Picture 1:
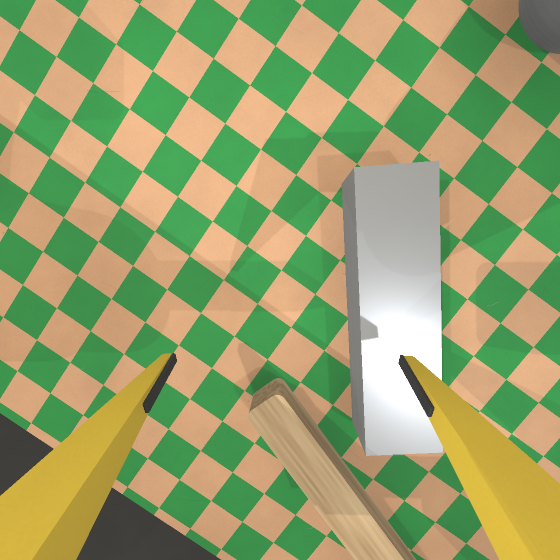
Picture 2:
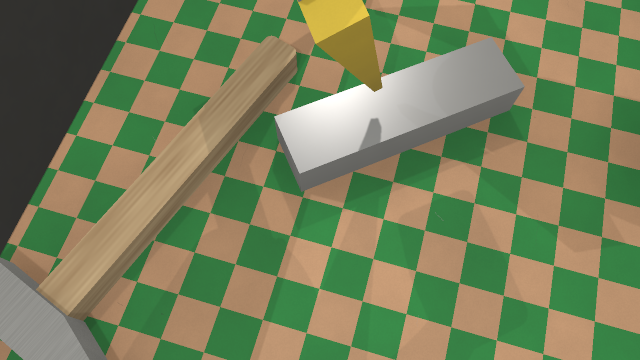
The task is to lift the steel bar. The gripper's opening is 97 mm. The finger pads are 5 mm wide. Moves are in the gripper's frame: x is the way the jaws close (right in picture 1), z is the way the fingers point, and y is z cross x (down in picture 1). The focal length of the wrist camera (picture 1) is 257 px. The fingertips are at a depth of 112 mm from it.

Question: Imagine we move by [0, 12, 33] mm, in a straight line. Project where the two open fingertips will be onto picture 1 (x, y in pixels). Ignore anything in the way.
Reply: [202, 333] and [372, 334]

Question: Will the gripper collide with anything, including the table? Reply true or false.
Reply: true

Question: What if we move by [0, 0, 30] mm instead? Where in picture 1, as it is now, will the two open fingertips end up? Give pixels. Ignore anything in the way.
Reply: [198, 318] and [376, 319]
